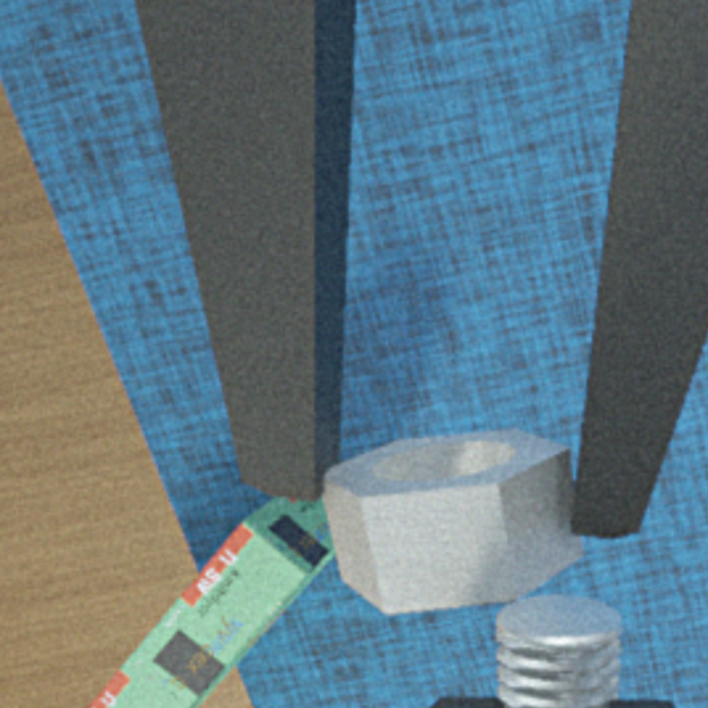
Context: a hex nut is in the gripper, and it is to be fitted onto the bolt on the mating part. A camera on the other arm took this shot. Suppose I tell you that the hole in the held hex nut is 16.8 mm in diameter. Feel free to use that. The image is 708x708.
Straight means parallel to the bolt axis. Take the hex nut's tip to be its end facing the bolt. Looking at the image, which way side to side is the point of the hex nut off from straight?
Right
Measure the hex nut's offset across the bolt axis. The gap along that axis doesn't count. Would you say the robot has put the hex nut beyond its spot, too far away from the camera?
Yes
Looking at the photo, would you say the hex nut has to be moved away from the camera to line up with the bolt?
No
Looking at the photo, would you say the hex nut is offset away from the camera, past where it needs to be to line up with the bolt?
Yes
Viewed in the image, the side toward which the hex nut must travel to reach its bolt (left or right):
Right
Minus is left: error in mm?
-11.4 mm
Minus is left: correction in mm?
11.4 mm
